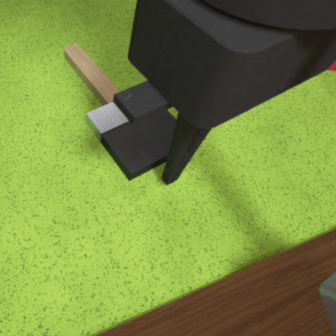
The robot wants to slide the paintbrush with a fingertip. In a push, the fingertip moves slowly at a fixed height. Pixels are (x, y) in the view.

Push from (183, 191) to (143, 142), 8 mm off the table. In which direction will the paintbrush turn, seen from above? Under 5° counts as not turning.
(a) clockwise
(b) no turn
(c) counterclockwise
b
